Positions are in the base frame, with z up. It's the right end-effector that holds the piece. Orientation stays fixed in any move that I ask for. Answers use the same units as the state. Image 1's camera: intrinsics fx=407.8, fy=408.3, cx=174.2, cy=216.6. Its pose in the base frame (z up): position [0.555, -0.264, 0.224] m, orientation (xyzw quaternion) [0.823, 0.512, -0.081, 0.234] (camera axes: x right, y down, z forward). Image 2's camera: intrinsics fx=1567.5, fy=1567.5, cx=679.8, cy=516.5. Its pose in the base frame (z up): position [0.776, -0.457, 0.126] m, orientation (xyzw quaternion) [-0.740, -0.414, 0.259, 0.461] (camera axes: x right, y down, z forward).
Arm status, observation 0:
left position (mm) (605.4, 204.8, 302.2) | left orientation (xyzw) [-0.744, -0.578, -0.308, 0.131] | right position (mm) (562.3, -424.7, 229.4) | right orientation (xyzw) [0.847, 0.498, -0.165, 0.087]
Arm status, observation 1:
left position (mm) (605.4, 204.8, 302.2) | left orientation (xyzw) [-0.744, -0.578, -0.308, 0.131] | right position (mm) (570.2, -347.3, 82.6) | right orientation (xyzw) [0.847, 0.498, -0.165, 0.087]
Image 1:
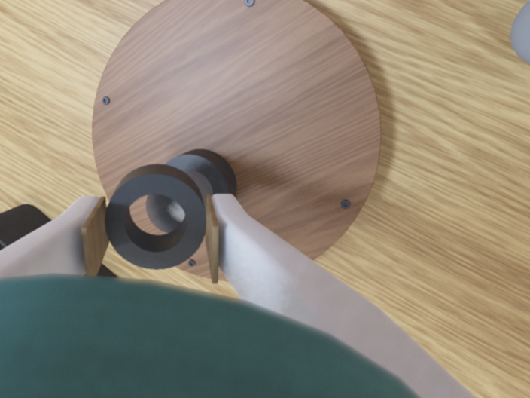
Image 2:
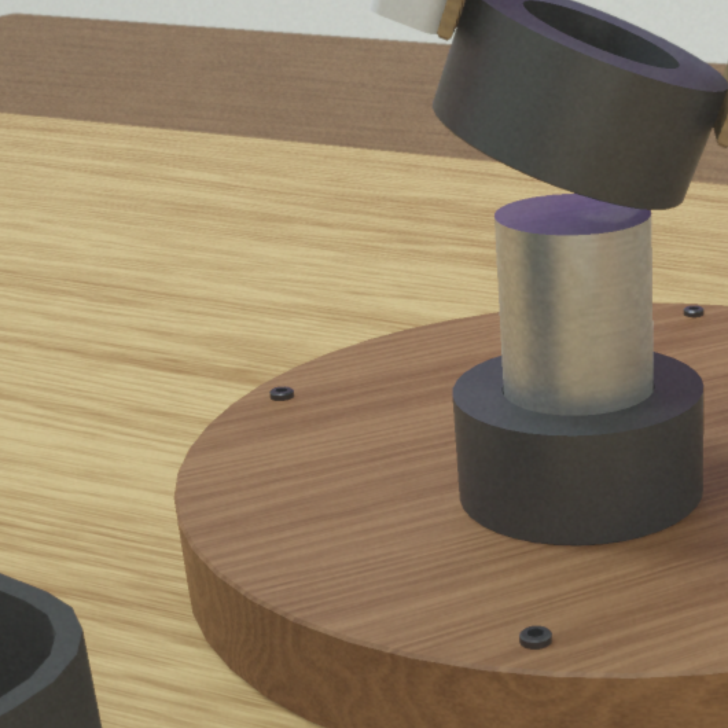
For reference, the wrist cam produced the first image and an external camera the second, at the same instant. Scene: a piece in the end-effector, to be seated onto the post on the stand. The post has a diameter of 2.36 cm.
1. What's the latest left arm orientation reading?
[-0.744, -0.578, -0.308, 0.131]
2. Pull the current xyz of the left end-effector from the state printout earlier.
(605.4, 204.8, 302.2)
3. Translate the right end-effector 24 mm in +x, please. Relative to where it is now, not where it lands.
(24.0, 0.0, 0.0)
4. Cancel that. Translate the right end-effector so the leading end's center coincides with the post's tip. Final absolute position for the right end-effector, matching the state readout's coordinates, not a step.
(573.1, -346.9, 73.9)
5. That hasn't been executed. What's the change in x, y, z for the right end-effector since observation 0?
(7.9, 77.4, -146.8)
